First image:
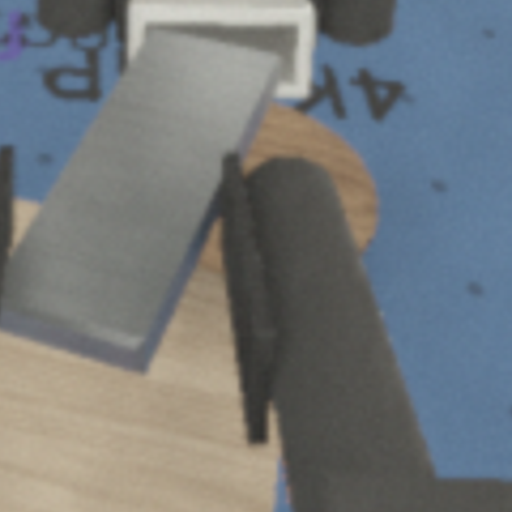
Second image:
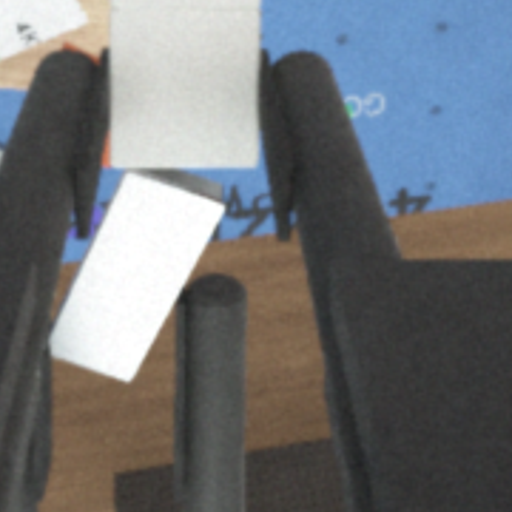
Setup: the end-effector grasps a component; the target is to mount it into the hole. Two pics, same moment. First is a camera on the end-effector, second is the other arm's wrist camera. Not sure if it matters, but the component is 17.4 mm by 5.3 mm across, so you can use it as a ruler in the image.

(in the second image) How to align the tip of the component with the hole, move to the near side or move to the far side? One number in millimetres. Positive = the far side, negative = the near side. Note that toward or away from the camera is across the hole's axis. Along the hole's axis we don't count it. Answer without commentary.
1.1

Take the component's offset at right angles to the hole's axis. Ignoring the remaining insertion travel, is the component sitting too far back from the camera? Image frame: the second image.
No.

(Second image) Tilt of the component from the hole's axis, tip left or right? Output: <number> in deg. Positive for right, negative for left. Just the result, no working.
21

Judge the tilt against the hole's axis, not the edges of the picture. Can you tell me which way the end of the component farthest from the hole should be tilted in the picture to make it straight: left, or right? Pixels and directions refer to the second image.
Right

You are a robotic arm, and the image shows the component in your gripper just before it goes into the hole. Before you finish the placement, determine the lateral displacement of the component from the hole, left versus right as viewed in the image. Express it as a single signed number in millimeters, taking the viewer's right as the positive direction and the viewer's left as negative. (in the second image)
-0.8 mm

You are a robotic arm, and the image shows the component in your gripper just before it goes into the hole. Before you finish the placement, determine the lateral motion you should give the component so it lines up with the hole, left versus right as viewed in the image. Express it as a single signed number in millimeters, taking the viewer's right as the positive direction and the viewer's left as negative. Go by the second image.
+0.8 mm

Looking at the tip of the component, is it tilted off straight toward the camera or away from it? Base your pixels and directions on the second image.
Toward

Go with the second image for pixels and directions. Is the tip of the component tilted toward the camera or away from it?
toward

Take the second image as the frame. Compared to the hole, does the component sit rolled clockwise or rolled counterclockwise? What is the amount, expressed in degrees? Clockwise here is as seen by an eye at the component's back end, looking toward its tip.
0°

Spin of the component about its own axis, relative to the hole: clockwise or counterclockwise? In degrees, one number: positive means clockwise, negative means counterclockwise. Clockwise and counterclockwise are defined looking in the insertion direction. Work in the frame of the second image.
0

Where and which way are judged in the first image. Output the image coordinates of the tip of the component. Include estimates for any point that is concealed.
(216, 53)

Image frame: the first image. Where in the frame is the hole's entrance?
(220, 52)

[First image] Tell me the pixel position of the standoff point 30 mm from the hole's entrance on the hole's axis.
(237, 142)

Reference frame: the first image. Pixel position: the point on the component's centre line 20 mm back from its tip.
(162, 153)

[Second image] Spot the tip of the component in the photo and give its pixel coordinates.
(179, 176)

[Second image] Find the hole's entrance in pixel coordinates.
(184, 153)

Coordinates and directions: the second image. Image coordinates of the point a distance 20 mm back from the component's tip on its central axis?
(138, 255)

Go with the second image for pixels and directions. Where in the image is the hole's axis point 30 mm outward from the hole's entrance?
(182, 320)

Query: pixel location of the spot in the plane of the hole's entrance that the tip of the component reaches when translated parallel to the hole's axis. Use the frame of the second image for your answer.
(179, 155)

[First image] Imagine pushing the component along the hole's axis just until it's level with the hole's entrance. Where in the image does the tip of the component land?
(214, 44)

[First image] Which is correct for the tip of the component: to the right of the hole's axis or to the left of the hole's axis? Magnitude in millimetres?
left, 0.5 mm
